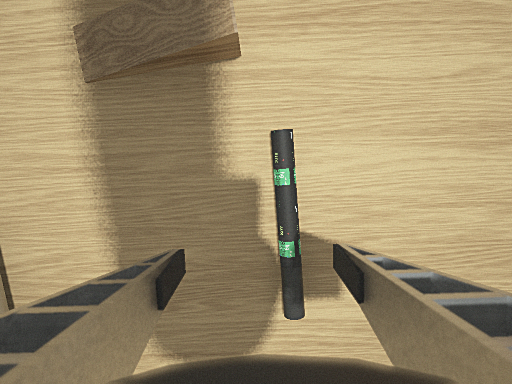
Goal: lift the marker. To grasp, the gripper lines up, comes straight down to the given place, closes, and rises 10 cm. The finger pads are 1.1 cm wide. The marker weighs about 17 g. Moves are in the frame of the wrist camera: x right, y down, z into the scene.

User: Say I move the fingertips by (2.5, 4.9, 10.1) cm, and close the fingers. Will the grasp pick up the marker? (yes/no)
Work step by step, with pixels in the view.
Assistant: Open fingertips: (246, 295) and (332, 292)
Their height above the table: 0.7 cm
Way in: clear.
The fingers overlap it by 1.0 cm from their tips.
Width at the pads: 1.6 cm
Once gripped, the pads press on it head-on.
Weight: about 17 g
Center of mass: (288, 226), 5.4 cm horizontally from the middle of where it's gripped
The pads can hold that.
Answer: yes

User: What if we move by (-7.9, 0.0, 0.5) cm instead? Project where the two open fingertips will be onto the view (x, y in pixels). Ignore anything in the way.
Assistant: (16, 258) and (158, 253)

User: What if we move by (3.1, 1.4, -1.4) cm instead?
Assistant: (254, 302) and (417, 296)
